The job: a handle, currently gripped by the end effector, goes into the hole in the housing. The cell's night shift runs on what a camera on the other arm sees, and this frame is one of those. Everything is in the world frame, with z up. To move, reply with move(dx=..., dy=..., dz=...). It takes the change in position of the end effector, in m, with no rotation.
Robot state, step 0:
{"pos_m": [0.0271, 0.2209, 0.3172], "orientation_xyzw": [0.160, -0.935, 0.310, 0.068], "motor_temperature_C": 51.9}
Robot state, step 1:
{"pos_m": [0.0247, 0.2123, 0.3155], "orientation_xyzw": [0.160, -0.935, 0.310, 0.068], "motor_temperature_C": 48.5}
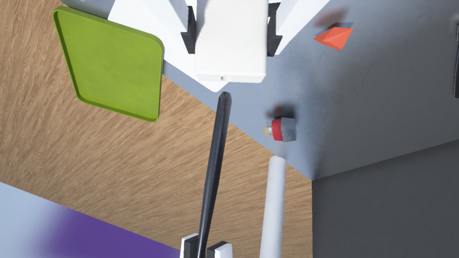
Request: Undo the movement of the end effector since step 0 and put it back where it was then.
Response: move(dx=0.0024, dy=0.0086, dz=0.0017)
